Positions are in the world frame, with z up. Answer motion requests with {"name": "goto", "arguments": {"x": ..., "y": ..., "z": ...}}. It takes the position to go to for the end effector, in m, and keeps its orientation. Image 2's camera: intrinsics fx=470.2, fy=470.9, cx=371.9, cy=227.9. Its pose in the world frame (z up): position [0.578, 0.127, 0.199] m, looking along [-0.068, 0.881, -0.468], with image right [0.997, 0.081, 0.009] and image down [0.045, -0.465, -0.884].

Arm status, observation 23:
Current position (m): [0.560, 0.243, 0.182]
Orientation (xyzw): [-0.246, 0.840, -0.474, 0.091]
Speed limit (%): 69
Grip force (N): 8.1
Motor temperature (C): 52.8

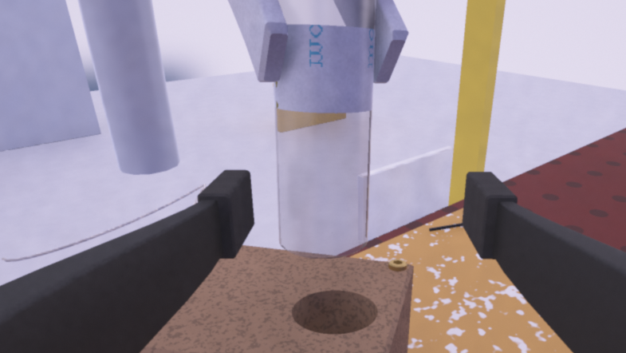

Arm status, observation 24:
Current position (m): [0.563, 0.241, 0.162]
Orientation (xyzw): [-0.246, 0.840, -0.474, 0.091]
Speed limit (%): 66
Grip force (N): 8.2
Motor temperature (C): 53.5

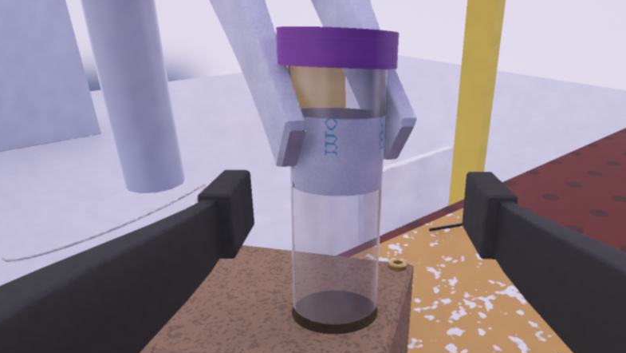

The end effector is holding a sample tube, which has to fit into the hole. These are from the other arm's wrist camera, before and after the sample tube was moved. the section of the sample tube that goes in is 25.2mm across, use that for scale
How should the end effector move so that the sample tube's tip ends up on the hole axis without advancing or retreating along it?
{"name": "goto", "arguments": {"x": 0.563, "y": 0.241, "z": 0.162}}

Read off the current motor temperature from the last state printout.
53.5 C

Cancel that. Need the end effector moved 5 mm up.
{"name": "goto", "arguments": {"x": 0.563, "y": 0.241, "z": 0.167}}
